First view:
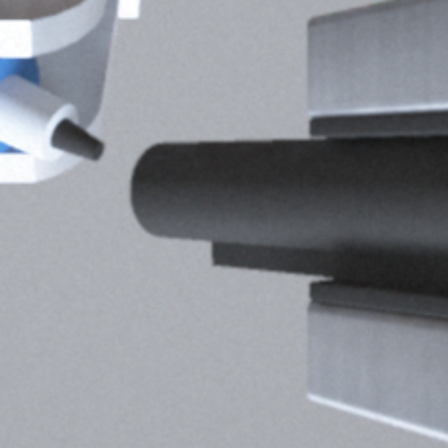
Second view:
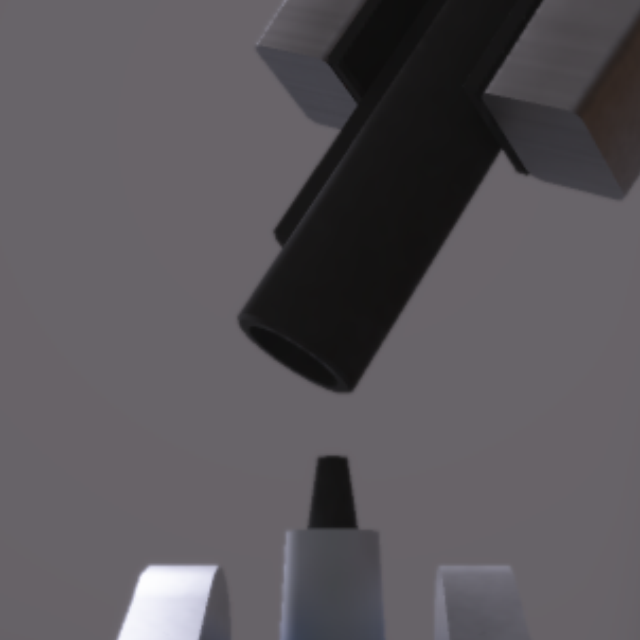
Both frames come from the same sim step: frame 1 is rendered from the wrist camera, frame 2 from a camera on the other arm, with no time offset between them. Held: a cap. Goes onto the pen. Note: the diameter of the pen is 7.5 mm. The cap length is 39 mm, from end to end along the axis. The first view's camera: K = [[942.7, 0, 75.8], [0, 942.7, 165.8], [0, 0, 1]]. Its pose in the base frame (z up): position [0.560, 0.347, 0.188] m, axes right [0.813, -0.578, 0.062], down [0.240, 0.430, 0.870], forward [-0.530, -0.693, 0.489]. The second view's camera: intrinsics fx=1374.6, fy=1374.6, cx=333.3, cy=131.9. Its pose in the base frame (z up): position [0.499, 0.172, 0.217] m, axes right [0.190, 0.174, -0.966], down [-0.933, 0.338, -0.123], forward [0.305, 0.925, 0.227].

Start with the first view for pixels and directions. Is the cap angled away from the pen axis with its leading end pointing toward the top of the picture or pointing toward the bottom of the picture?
down
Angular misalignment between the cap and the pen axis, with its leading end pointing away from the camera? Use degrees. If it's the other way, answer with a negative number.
27
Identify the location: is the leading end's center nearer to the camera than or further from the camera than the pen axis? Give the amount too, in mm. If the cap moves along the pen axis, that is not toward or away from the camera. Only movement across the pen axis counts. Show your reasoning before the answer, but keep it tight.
The first view: leading end at x=162, y=189, pen at x=99, y=151
The second view: leading end at x=293, y=356, pen at x=332, y=457
Let g be the gap along the axis, d the offset away from the first view's camera, and s the offset downward in the first view
s ≈ 0.7 mm
In the first view it looks 7.9 mm out along the axis: 0.91 g + 0.41 d = 7.9
In the second view it looks -3.0 mm across the axis (right is positive): -0.75 d - 0.66 s = -3.0
Solving: g = 7.2 mm, d = 3.4 mm
Answer: further, 3.4 mm
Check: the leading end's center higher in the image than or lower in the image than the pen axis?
lower
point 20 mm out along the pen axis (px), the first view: x=263, y=231
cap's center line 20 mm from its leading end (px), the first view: x=317, y=194
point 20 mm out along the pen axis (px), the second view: x=332, y=200
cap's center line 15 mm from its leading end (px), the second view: x=394, y=197
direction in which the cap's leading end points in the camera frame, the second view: [-0.52, 0.78, -0.35]
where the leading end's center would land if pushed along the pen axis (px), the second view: x=292, y=455
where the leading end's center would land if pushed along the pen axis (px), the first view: x=107, y=163
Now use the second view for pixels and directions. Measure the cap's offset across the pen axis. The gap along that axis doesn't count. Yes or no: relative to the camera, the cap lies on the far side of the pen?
No
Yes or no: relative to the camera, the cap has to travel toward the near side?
No
